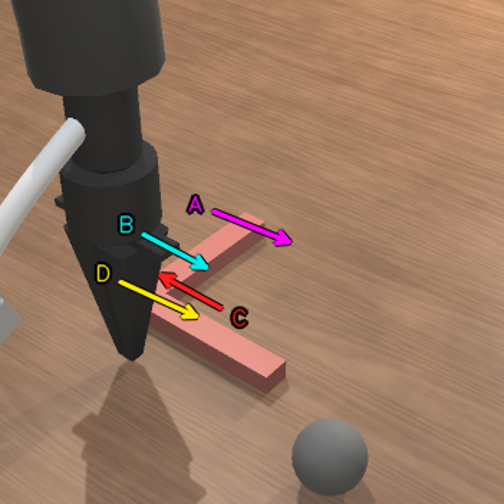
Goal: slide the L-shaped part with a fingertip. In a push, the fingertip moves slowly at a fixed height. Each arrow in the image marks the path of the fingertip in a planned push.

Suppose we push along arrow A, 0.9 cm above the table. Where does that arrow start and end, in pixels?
From (213, 211) to (288, 241)

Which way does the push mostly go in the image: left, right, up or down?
right

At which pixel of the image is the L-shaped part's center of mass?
(205, 298)

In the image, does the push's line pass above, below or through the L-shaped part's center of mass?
Above it

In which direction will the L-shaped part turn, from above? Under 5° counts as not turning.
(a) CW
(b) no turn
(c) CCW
a
